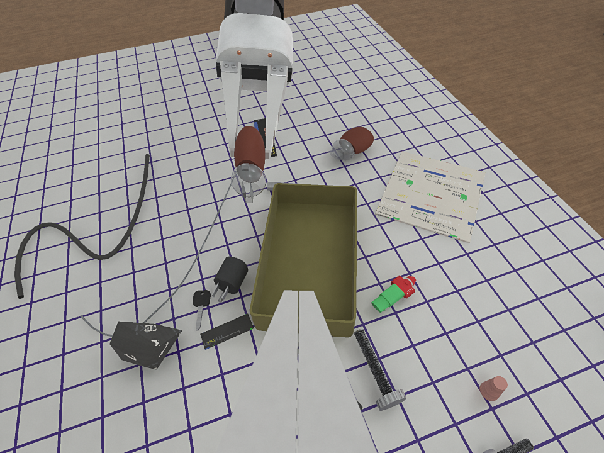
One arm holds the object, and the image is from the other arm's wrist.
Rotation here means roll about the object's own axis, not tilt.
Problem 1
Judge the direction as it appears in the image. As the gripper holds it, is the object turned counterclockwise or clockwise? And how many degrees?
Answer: counterclockwise, 8°

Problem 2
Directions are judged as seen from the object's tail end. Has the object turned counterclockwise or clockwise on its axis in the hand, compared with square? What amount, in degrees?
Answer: clockwise, 8°
